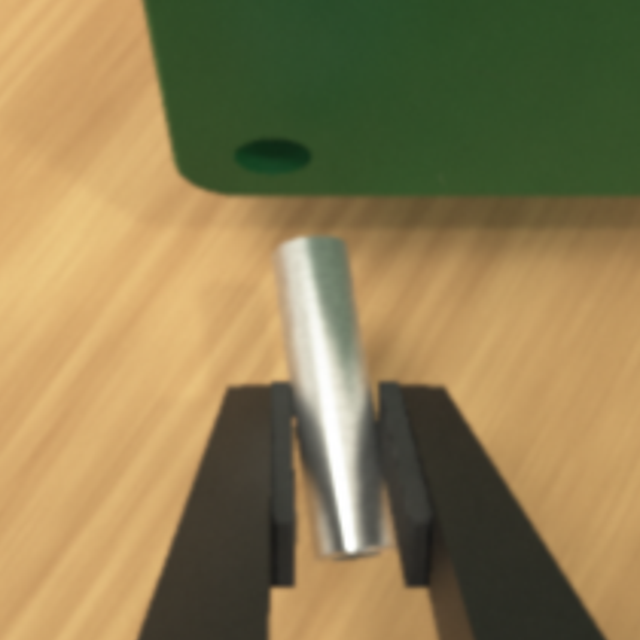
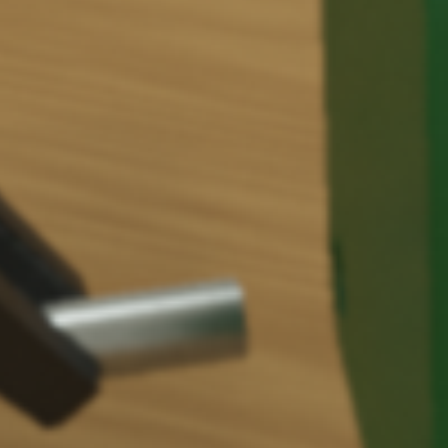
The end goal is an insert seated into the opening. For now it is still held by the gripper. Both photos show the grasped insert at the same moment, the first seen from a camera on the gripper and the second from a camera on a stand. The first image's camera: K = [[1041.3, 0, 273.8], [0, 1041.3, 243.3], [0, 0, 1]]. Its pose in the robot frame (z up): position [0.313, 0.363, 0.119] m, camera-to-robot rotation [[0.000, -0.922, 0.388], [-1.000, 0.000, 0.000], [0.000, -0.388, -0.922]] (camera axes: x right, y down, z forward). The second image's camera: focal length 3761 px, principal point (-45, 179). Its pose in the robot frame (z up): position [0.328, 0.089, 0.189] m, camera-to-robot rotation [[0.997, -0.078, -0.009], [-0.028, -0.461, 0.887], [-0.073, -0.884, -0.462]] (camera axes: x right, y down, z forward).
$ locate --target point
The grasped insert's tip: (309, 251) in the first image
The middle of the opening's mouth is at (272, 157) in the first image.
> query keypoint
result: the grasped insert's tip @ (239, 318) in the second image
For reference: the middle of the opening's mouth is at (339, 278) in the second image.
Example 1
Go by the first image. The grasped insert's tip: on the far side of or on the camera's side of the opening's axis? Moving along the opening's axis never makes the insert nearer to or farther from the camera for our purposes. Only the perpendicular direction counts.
far side
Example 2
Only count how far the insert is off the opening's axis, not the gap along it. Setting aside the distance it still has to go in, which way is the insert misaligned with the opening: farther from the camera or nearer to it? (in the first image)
Farther
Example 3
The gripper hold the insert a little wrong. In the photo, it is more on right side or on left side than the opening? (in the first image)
Right side
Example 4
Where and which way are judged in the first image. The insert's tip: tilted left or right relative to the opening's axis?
left
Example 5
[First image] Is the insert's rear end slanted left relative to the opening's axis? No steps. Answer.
no
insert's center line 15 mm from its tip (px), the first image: (334, 417)
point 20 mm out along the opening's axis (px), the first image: (272, 370)
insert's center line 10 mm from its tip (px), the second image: (121, 336)
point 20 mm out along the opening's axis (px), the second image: (100, 297)
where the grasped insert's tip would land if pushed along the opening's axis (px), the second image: (344, 310)
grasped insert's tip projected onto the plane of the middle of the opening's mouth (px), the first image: (308, 163)
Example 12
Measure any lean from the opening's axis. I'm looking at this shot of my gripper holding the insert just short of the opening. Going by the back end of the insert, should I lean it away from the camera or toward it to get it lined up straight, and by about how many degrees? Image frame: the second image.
Away from the camera, 6°
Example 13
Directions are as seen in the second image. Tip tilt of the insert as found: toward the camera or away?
As found, the tip is tilted 6° away from the camera.
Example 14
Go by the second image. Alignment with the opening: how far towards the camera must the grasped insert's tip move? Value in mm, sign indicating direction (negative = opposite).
-2.2
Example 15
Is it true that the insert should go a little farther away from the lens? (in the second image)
Yes
